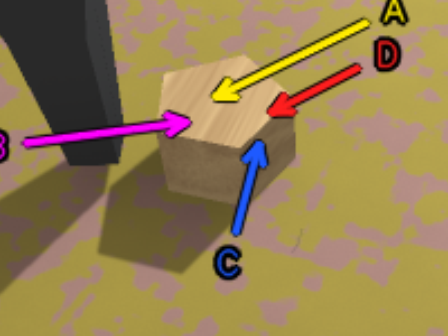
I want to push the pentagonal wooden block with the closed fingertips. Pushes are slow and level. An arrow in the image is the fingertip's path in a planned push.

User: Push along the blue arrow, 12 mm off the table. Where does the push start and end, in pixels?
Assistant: From (235, 232) to (259, 144)

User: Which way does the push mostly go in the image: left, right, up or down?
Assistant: up

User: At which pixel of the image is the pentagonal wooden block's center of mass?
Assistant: (223, 130)

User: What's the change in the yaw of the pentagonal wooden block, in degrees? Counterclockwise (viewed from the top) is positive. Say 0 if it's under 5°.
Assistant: 29
